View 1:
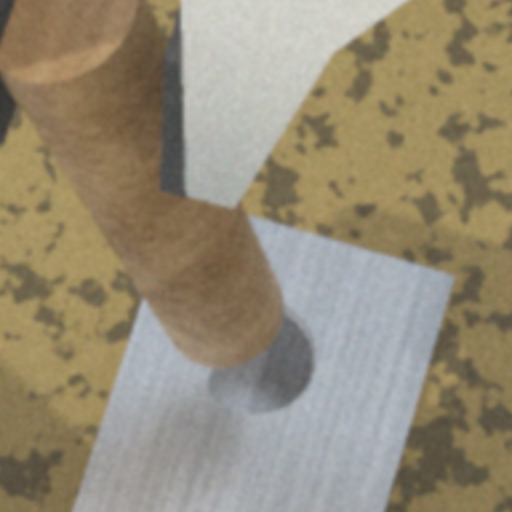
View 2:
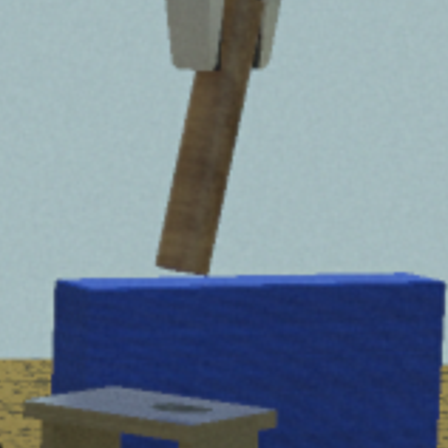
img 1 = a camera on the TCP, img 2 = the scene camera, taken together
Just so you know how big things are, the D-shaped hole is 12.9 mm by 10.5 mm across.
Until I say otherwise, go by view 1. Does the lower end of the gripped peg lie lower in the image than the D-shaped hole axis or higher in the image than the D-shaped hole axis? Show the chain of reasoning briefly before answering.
Tip at (223, 310), D-shaped hole at (255, 354)
Gap along the axis ≈ 27.9 mm
Pushed straight in, it lands at (212, 380)
Its miss has a component of 24.8 px down in the image
Scale that way ≈ 9.13 px/mm
Offset = 24.8 / 9.13 = 2.7 mm
Answer: Lower
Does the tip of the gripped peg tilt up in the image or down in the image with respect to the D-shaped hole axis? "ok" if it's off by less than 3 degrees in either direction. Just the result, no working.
Down
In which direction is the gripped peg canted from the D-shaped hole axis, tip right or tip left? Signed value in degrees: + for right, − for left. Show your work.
Tip at (223, 310)
50 mm back along its center line: (84, 59)
If it were straight, that would be at (254, 114)
The difference has a component of 167.9 px left
At about 14.49 px/mm, that's 167.9 / 14.49 = 11.6 mm
Its tail end leans asin(11.6 / 50) = 13° that way, so its tip points right
Answer: 13
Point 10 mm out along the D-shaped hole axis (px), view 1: (261, 330)
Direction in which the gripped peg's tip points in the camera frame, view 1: [0.32, 0.31, 0.90]
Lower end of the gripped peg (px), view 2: (181, 270)
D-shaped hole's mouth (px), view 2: (182, 407)
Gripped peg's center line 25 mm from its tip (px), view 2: (206, 152)
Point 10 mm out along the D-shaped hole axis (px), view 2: (183, 360)
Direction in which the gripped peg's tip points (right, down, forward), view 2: [-0.20, 0.98, -0.01]
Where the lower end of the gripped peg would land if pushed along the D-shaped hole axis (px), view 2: (176, 404)
